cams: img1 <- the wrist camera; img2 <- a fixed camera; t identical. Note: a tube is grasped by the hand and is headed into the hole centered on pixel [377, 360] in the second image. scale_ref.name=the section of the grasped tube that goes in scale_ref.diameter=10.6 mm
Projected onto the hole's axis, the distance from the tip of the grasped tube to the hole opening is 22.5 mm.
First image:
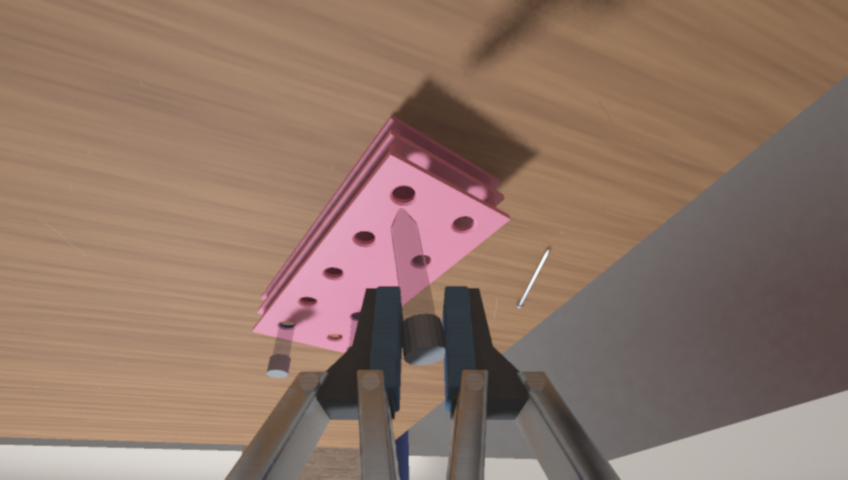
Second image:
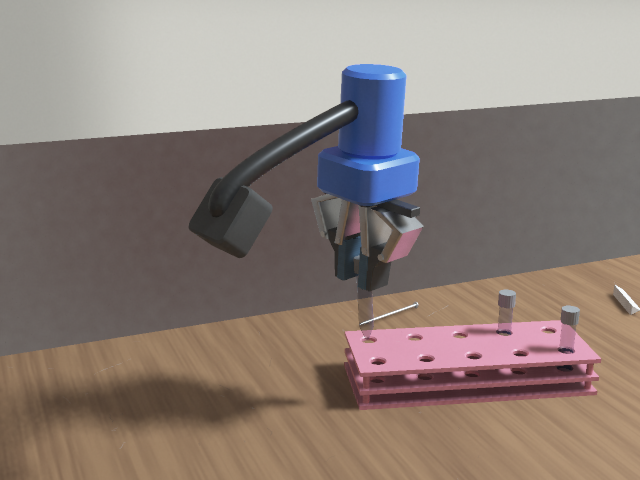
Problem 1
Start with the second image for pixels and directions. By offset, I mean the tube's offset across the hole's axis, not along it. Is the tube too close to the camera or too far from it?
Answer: Too close
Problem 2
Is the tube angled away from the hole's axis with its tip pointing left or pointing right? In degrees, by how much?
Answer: 4.2° right
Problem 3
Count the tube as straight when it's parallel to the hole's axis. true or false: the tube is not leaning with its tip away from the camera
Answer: true
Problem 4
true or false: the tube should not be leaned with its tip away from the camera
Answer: false
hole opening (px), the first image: (404, 195)
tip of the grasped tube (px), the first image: (401, 210)
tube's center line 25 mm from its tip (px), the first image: (409, 260)
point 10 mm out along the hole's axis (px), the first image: (404, 211)
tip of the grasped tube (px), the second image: (367, 338)
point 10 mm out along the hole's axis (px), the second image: (378, 348)
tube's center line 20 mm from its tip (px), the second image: (365, 312)
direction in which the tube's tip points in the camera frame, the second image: [0.06, 0.97, 0.25]
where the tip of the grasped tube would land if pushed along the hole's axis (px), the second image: (366, 366)
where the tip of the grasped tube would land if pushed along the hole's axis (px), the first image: (400, 173)
